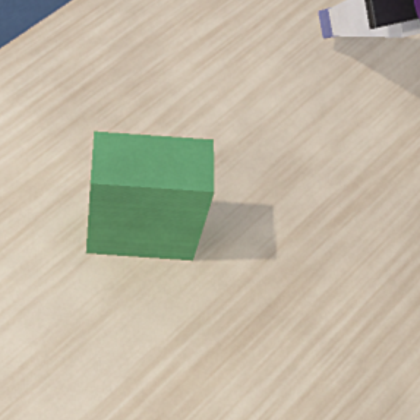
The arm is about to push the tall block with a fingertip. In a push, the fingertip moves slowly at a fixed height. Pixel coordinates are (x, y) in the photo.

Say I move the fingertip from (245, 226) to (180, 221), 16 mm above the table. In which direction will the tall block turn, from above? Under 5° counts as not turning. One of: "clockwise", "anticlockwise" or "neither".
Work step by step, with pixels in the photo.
In the photo, it goes mostly left.
The center of mass is at (146, 199). Projected to the push's height, it's at (142, 219).
The push's line passes through the center of mass.
Pushing left, through the center of mass, slides it with almost no turn.
Answer: neither
